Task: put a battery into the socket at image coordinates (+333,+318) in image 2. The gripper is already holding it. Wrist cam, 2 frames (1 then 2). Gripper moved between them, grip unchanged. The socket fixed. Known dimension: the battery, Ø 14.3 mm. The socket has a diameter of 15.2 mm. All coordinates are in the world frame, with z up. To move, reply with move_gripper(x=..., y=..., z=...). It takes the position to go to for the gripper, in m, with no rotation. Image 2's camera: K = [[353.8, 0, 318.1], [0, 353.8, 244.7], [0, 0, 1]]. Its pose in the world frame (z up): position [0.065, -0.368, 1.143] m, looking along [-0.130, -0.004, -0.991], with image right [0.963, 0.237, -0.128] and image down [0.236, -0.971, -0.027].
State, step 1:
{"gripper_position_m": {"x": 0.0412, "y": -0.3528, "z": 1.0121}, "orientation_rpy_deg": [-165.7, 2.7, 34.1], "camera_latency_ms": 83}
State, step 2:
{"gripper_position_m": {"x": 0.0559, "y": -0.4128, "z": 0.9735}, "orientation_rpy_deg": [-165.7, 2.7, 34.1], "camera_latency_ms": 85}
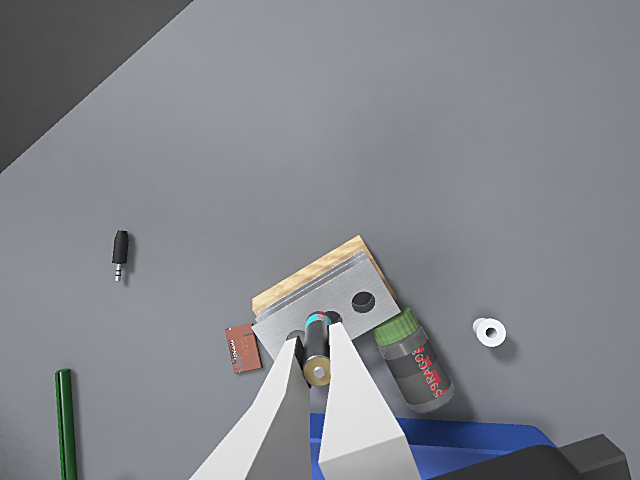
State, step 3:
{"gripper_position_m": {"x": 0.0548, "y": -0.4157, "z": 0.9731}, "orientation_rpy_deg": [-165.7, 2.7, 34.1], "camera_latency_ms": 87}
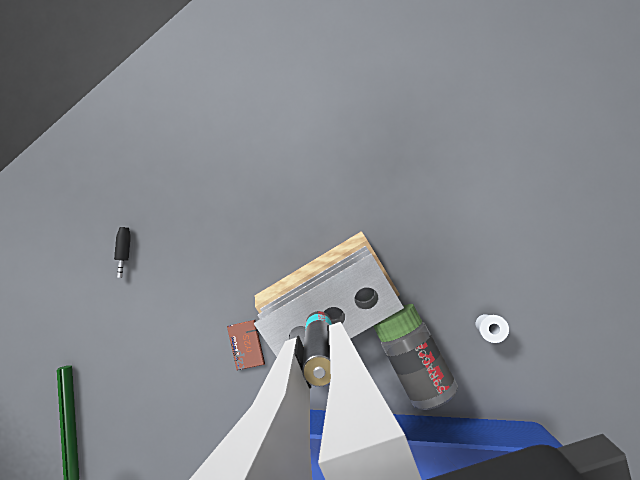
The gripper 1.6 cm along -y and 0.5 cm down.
move_gripper(x=0.0548, y=-0.4317, z=0.9681)
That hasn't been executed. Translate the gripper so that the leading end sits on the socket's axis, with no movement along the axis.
move_gripper(x=0.0656, y=-0.4213, z=0.9701)
